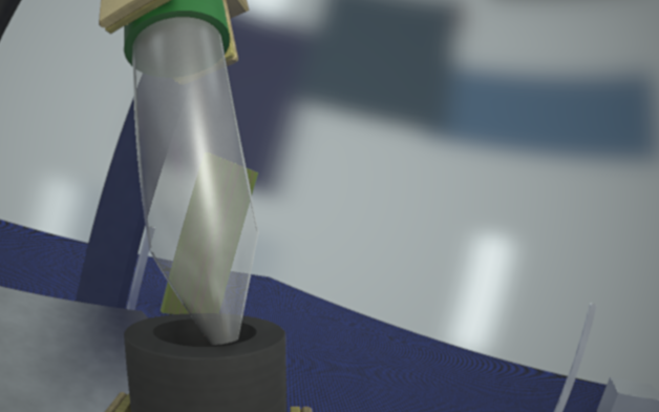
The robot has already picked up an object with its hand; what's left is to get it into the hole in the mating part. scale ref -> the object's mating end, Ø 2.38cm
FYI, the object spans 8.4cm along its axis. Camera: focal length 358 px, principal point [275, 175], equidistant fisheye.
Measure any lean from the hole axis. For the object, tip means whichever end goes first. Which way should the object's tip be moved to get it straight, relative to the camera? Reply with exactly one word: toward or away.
away
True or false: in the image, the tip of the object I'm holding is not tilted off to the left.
True
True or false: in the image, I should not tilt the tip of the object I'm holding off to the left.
False
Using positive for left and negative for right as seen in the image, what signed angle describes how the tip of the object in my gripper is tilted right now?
-11°
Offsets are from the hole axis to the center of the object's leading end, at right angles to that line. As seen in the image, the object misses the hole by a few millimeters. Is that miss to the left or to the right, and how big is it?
To the right, 4.3 mm
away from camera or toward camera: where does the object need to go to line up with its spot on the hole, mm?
away from camera, 11.1 mm
